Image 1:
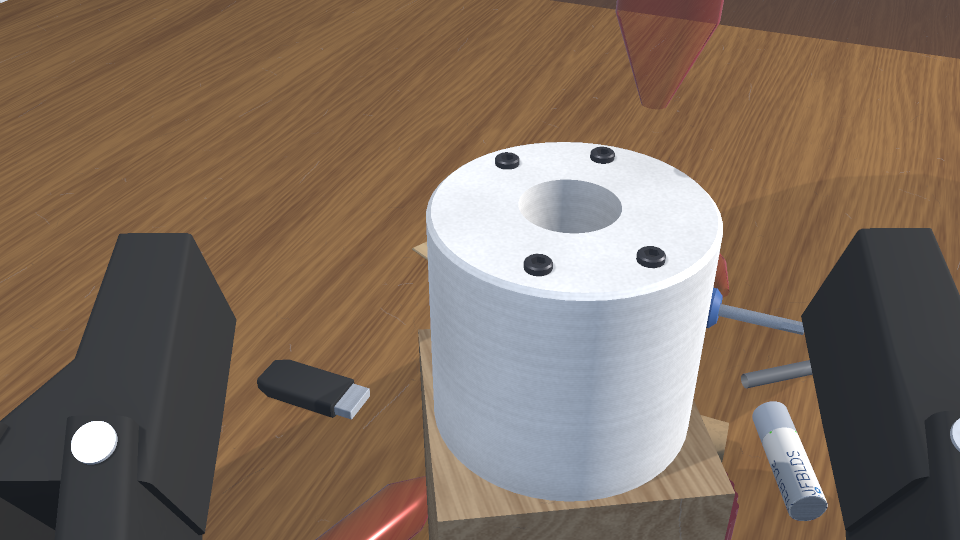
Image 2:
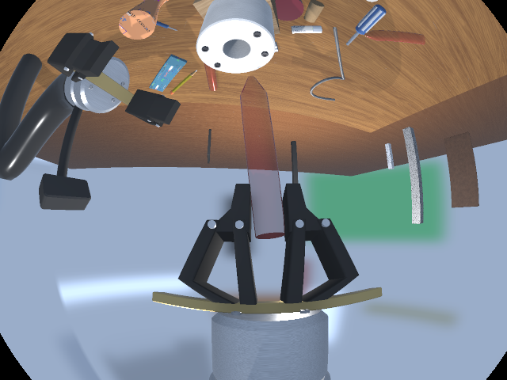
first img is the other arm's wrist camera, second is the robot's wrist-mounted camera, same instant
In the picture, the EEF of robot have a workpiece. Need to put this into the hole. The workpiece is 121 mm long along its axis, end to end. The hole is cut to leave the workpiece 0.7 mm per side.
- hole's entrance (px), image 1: (570, 205)
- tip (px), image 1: (653, 105)
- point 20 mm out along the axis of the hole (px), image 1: (575, 119)
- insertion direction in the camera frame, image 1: [0.00, 0.81, 0.58]
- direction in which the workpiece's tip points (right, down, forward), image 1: [-0.05, 0.87, 0.50]
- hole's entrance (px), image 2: (236, 49)
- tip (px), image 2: (251, 77)
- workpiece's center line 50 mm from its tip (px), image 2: (258, 133)
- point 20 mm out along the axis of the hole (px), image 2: (235, 65)
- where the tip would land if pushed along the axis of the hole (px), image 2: (251, 61)
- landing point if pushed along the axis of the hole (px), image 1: (644, 184)

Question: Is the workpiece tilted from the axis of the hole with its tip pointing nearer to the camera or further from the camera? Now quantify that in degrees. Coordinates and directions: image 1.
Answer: nearer, 6 deg

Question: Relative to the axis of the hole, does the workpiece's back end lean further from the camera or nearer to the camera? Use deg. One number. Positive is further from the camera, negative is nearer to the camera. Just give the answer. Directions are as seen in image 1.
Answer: 6

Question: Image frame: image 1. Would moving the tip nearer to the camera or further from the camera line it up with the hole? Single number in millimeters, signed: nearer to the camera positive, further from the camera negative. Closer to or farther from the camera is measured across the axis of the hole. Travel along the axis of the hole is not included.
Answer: 11.2

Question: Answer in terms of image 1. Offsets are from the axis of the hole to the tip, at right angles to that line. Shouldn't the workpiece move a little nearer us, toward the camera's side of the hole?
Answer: Yes

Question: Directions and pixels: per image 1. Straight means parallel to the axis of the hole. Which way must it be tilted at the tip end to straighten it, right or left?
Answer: right

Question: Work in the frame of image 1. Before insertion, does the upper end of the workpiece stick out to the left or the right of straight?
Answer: right

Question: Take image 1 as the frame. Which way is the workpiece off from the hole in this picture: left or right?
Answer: right

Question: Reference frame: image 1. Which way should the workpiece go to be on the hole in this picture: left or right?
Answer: left

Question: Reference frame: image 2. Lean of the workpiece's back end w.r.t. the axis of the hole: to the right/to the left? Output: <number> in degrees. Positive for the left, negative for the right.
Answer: -6

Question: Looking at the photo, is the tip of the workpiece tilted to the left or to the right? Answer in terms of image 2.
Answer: To the left.

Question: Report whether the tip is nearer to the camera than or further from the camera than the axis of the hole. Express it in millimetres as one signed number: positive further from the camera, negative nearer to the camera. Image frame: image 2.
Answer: 14.4

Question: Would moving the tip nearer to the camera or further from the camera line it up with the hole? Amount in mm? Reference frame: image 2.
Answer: nearer, 14.4 mm
